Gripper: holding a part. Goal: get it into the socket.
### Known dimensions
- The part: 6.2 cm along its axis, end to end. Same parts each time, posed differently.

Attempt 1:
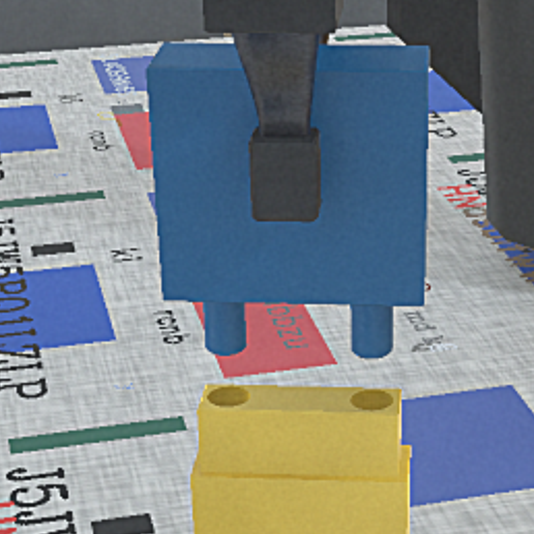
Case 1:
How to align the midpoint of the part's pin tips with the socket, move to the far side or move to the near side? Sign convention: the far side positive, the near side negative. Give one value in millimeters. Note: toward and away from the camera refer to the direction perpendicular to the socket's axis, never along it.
0
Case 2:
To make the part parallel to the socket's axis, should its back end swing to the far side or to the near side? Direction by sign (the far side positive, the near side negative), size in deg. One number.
0
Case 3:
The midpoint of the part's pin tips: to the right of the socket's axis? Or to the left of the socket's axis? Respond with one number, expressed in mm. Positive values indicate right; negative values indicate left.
0
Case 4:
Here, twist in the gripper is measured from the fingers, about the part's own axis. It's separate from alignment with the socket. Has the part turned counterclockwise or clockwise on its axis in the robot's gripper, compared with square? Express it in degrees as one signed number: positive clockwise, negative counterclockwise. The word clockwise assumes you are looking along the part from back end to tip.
0
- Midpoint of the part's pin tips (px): (298, 349)
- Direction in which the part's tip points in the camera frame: [0.01, 0.88, 0.47]

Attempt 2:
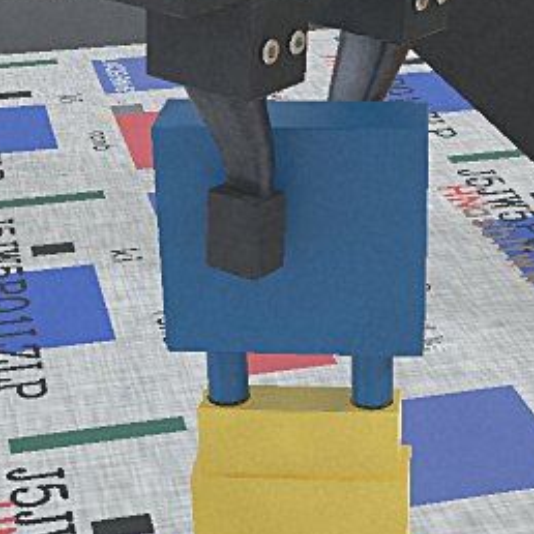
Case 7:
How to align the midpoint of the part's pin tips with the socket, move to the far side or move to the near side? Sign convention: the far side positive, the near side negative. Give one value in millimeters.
0
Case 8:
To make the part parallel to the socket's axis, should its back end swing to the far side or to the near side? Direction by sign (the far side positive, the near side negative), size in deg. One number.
0
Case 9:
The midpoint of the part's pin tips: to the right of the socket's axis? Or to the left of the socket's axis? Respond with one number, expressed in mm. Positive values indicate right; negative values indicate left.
0
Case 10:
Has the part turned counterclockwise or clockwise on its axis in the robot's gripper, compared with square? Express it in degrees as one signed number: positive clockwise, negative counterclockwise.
-29
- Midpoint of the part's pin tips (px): (300, 397)
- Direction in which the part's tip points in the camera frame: [0.01, 0.88, 0.47]

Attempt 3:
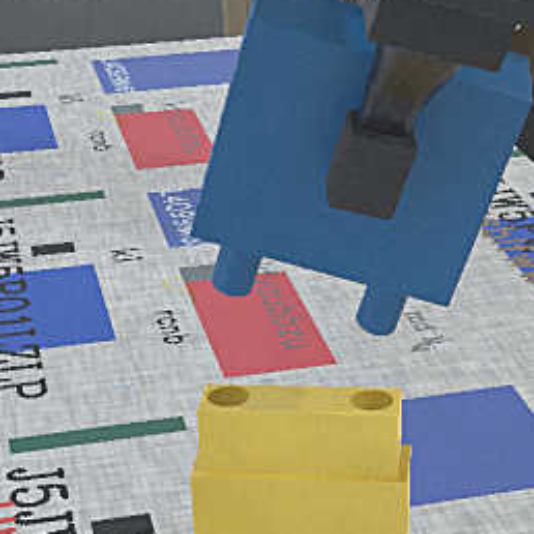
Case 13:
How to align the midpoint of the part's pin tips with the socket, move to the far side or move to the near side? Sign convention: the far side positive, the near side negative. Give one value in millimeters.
+2
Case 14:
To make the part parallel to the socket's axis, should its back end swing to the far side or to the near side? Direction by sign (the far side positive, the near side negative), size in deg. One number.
+12
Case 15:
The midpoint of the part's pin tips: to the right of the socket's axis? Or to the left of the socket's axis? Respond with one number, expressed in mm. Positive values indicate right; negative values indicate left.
+1
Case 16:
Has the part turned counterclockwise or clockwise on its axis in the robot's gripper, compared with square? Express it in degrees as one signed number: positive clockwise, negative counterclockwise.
+6
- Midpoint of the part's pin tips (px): (303, 305)
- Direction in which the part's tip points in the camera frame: [-0.29, 0.74, 0.60]

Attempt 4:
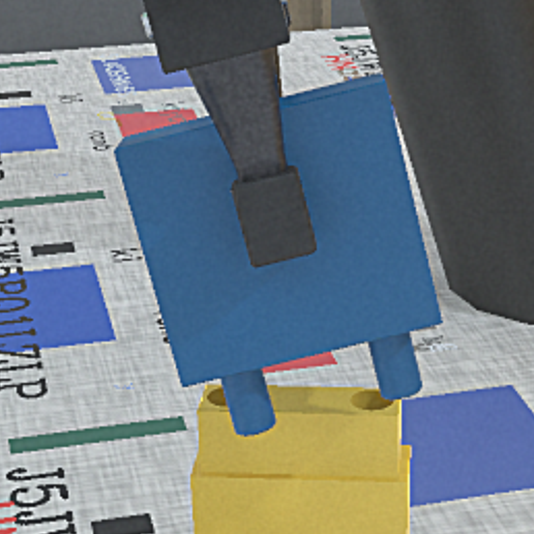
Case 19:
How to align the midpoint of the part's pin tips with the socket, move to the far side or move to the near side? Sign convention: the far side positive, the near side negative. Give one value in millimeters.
+15
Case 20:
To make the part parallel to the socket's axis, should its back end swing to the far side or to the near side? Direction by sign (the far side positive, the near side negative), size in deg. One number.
-11
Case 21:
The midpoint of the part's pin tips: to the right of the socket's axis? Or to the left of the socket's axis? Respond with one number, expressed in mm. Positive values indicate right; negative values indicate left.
+6
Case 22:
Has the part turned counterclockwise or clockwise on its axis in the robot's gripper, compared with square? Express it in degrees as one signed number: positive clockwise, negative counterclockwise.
0
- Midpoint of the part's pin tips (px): (329, 411)
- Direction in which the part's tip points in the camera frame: [0.24, 0.93, 0.29]

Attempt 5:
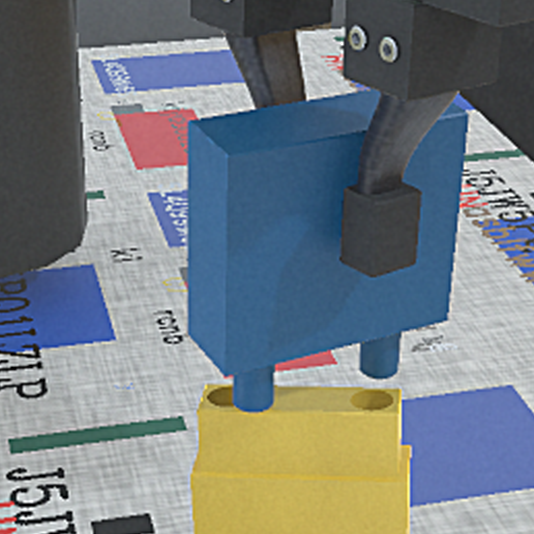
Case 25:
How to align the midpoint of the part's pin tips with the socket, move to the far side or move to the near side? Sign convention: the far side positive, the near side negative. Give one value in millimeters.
-4
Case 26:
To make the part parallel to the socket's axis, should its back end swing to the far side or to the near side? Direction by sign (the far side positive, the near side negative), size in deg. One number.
+6
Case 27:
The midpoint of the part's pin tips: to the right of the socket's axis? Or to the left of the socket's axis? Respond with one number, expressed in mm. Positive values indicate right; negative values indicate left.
+4
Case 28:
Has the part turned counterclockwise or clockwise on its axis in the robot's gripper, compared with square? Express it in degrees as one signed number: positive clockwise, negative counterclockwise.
+12
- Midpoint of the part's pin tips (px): (316, 386)
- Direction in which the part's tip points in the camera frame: [-0.06, 0.83, 0.55]

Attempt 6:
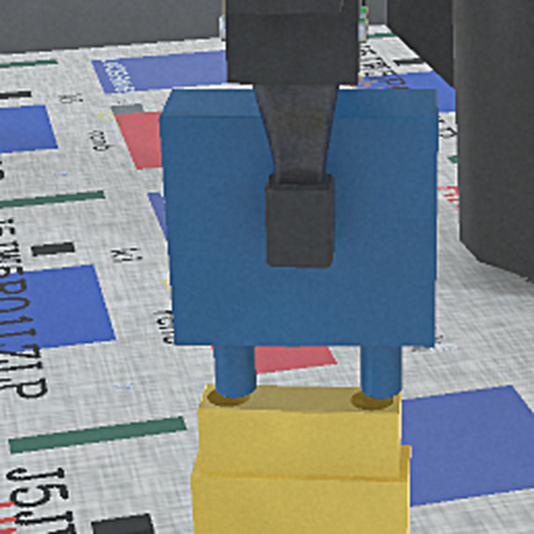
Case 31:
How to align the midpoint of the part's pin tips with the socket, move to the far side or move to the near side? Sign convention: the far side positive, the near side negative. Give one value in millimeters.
+2
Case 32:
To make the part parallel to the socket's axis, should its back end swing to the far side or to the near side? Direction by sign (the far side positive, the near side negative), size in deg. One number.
0
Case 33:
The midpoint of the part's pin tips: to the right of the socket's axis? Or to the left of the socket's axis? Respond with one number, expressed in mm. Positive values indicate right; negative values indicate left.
+2
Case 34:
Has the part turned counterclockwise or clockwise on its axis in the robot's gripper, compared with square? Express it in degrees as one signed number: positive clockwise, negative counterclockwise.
0
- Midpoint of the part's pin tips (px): (308, 390)
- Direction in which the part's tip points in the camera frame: [0.01, 0.88, 0.47]

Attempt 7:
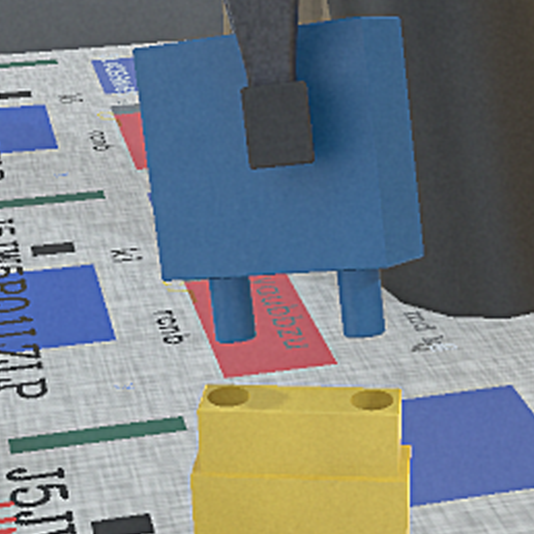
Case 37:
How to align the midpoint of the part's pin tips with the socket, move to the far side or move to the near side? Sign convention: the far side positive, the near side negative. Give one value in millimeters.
0
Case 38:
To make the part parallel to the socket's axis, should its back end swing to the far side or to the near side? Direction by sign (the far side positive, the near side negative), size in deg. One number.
-18
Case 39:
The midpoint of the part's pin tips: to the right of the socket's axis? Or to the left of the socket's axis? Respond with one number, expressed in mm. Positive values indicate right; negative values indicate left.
0
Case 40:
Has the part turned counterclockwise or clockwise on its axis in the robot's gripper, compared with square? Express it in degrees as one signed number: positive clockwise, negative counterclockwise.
+31
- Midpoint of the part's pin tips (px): (299, 338)
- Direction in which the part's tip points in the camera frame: [0.11, 0.98, 0.17]

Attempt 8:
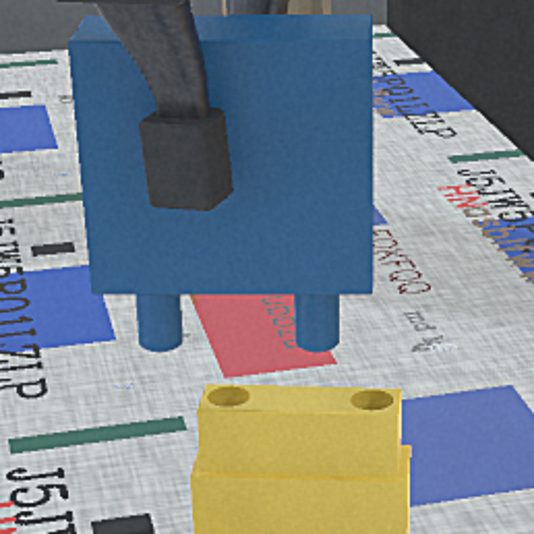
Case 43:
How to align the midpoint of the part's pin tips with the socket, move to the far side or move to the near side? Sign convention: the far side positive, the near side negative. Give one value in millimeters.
+18
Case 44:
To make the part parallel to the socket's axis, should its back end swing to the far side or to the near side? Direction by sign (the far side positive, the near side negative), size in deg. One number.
0
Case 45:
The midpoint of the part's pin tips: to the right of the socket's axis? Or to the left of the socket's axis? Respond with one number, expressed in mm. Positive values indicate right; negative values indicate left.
-12
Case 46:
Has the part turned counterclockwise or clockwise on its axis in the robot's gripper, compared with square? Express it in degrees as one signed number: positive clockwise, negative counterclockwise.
-20
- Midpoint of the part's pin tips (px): (239, 344)
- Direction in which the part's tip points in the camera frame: [0.01, 0.88, 0.47]
